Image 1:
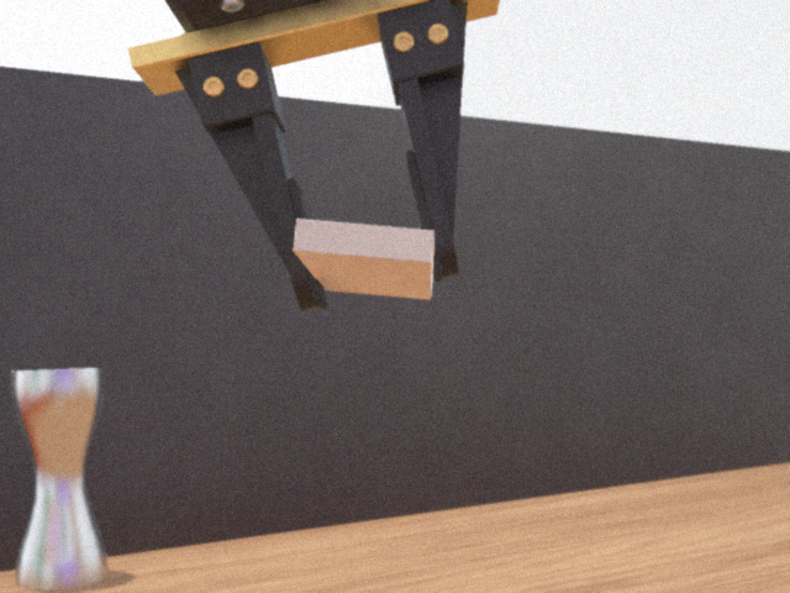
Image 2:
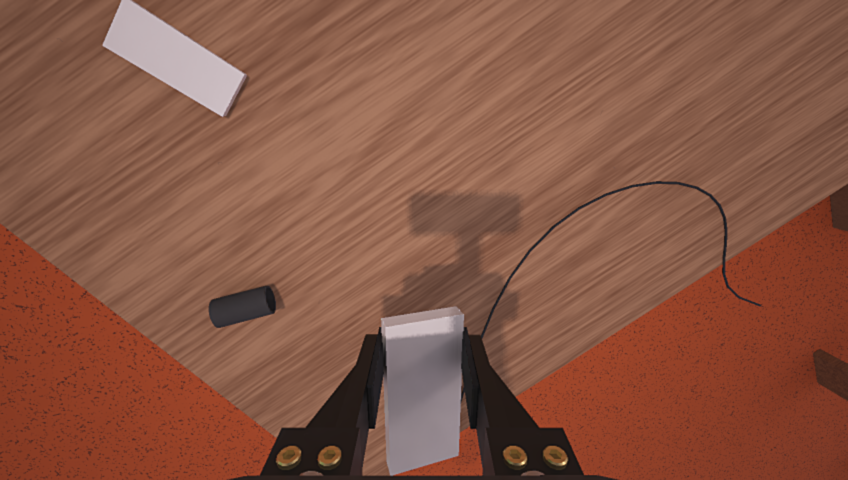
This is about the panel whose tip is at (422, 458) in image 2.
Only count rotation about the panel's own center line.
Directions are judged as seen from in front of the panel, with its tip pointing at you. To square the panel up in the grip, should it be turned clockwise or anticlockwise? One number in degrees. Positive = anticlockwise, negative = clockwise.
18.4
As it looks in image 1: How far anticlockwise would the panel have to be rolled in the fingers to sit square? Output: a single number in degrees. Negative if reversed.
18.4
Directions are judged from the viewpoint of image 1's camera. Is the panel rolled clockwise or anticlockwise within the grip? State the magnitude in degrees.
Clockwise, 18.4°
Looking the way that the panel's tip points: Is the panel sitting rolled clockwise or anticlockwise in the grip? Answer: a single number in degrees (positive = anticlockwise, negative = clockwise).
18.4
